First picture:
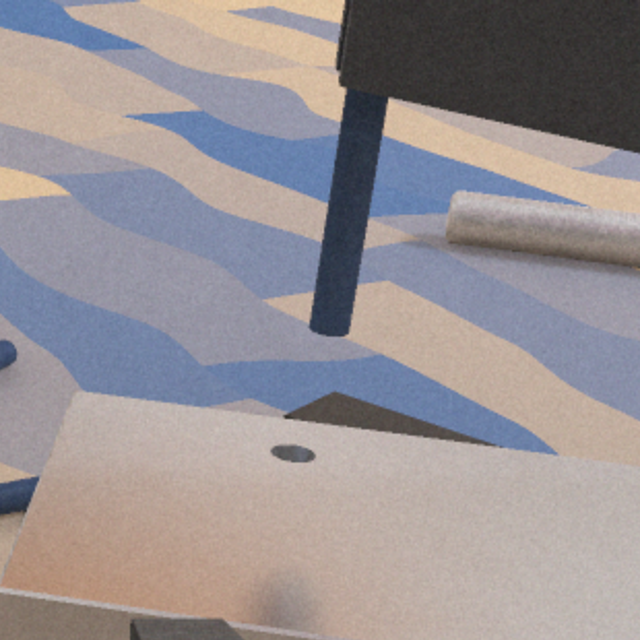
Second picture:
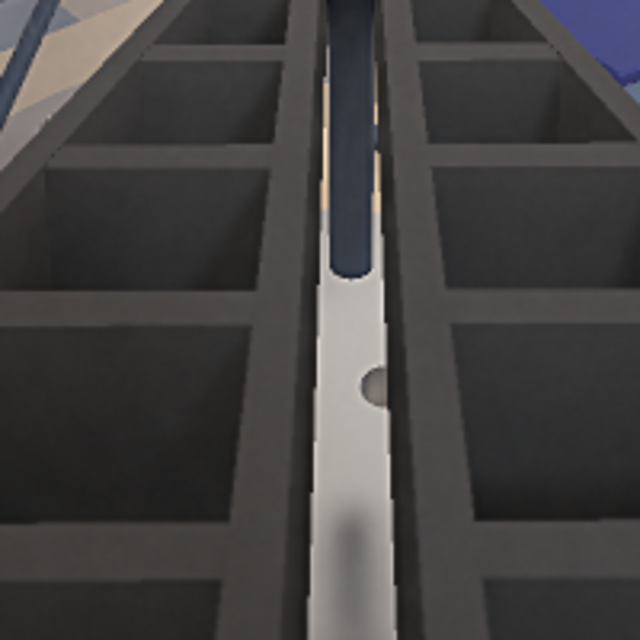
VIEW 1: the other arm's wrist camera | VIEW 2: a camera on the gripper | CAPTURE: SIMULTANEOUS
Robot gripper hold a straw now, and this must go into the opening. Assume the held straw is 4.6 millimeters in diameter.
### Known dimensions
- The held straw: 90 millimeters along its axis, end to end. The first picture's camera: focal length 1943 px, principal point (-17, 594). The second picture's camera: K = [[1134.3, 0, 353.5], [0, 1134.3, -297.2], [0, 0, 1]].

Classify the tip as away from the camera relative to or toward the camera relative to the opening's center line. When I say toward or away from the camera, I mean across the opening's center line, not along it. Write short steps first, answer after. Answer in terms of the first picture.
The first picture: tip at (329, 329), opening at (293, 453)
The second picture: tip at (351, 262), opening at (385, 386)
Let g be the gap along the axis, d the offset away from the first picture's camera, and s the offset to the right in the first picture
s ≈ 1.8 mm
In the first picture it looks 14.5 mm out along the axis: 0.92 g + 0.38 d = 14.5
In the second picture it looks -3.6 mm across the axis (right is positive): 1.0 d - 0.06 s = -3.6
Solving: g = 17.2 mm, d = -3.5 mm
So: toward

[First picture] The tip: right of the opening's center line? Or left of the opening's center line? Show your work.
Tip at (329, 329), opening at (293, 453)
Gap along the axis ≈ 17.1 mm
Pushed straight in, it lands at (306, 466)
Its miss has a component of 15.5 px right
Scale that way ≈ 8.52 px/mm
Offset = 15.5 / 8.52 = 1.8 mm
So: right
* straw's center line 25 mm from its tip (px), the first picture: (364, 110)
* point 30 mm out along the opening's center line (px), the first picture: (331, 208)
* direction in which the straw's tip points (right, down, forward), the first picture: [-0.07, 0.88, 0.46]
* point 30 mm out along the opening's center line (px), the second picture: (386, 144)
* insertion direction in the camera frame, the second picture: [0.00, 0.97, 0.24]
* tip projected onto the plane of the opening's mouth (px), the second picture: (351, 398)
